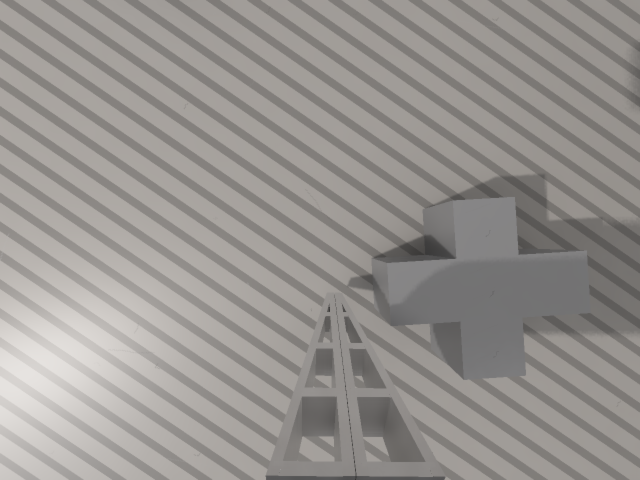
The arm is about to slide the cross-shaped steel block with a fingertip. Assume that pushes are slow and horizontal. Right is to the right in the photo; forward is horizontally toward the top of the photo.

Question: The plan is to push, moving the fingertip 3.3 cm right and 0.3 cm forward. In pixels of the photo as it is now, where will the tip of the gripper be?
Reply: (398, 290)

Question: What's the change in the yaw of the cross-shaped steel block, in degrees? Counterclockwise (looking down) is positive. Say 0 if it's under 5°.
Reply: 0
